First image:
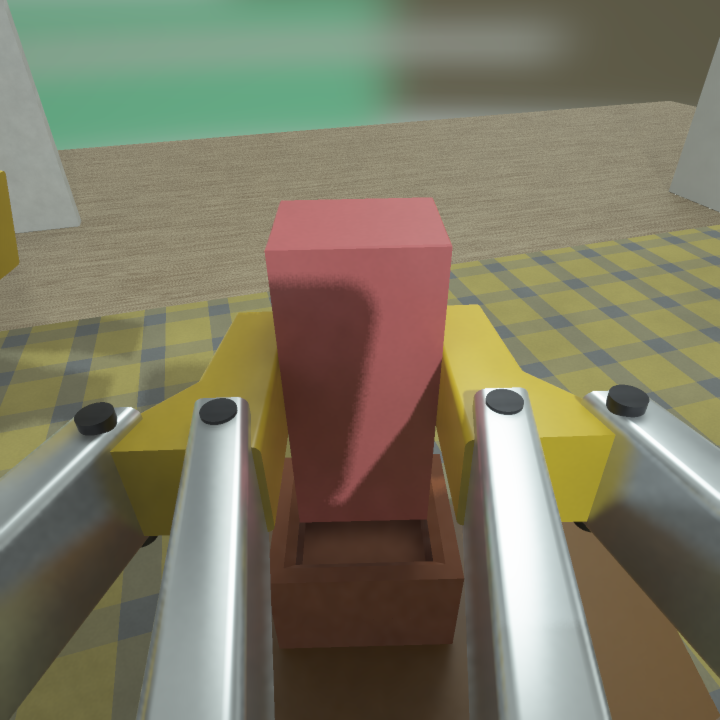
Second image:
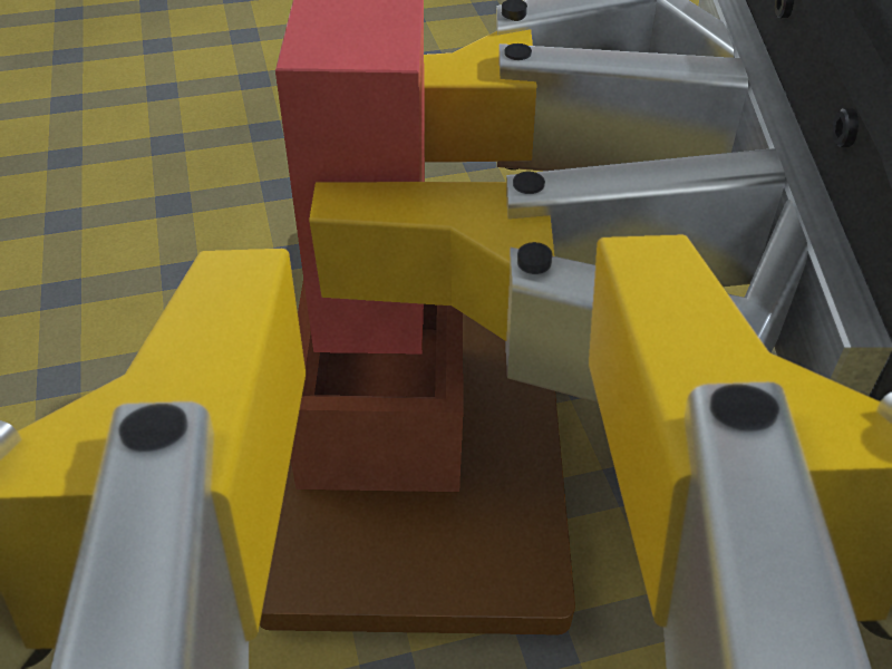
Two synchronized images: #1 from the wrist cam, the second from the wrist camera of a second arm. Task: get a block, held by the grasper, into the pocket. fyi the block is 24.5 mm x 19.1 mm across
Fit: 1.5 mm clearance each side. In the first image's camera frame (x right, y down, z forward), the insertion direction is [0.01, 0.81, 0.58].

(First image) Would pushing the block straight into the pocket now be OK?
Yes. It's lined up and straight, so push it straight in.
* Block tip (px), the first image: (362, 483)
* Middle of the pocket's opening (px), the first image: (363, 511)
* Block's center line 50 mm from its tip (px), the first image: (358, 260)
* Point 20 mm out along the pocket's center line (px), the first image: (361, 444)
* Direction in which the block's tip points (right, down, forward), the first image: [0.01, 0.81, 0.58]
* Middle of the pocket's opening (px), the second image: (378, 334)
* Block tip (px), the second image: (372, 305)
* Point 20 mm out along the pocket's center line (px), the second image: (374, 256)
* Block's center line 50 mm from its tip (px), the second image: (356, 64)
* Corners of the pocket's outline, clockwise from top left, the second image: (327, 283), (437, 285), (435, 390), (313, 388)
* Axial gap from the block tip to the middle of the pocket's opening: 8 mm
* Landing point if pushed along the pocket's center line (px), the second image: (373, 334)
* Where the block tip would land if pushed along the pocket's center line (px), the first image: (362, 507)
